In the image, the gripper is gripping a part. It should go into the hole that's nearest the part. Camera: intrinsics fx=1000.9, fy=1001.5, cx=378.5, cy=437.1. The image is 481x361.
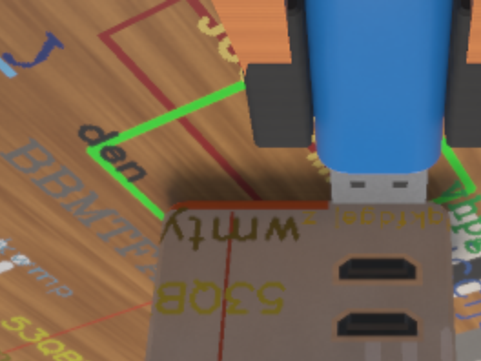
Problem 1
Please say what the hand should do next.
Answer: It's lined up and straight, so guide it straight in.
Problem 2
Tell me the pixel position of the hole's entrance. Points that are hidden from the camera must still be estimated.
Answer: (377, 324)
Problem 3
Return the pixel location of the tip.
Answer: (378, 192)
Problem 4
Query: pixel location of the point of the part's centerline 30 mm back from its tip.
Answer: (378, 30)
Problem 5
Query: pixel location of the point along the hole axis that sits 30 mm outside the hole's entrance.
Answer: (377, 217)
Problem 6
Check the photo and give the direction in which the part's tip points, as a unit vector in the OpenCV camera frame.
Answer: [0.00, 0.45, 0.89]
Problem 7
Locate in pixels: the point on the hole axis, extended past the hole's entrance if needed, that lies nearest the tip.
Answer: (377, 192)
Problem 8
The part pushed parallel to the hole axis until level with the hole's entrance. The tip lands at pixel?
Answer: (378, 324)
